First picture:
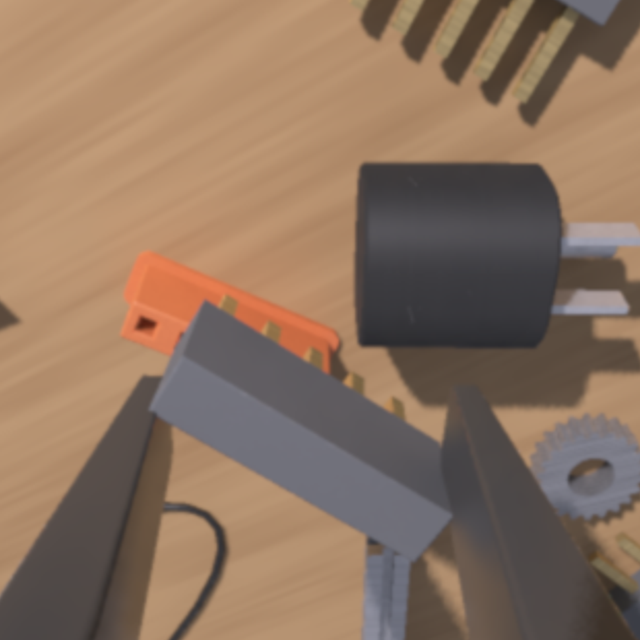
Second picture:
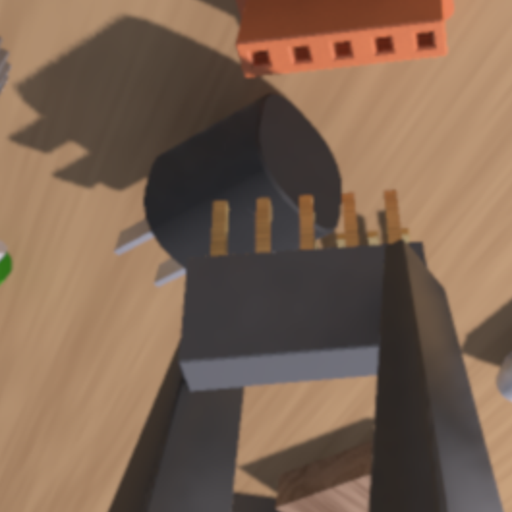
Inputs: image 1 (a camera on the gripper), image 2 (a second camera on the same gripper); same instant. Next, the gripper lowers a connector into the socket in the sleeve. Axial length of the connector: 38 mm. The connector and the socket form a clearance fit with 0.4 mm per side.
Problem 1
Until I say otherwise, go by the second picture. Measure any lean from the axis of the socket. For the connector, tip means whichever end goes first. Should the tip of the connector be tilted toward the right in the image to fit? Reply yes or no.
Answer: yes

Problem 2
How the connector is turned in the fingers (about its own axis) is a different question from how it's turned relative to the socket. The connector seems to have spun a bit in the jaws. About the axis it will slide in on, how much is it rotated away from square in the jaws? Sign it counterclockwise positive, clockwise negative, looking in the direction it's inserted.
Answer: -31°

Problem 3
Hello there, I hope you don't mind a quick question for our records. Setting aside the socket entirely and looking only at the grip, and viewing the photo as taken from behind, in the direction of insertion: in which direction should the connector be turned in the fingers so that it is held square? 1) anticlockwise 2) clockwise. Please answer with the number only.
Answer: 1

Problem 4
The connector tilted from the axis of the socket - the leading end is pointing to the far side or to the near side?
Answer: near side

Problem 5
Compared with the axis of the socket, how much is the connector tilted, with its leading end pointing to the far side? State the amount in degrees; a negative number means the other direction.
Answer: -4

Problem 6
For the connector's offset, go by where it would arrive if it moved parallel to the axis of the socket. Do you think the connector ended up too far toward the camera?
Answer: No

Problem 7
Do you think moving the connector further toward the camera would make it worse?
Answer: No

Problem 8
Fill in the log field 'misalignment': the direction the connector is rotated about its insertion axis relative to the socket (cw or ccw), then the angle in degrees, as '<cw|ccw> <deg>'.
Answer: cw 7
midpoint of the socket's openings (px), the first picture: [227, 360]
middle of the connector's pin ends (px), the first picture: [313, 355]
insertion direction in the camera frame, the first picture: [0.00, -0.60, 0.80]
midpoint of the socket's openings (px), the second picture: [341, 50]
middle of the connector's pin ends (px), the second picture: [306, 199]
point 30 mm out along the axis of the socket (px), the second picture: [332, 147]
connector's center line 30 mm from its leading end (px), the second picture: [310, 329]
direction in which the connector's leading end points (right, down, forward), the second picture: [-0.11, -0.76, 0.64]
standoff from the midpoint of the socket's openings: 21.0 mm
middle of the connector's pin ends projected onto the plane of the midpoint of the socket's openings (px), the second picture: [314, 132]
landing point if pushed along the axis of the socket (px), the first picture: [312, 298]

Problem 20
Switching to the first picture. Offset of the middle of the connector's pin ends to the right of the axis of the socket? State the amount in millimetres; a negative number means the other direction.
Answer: 15.0
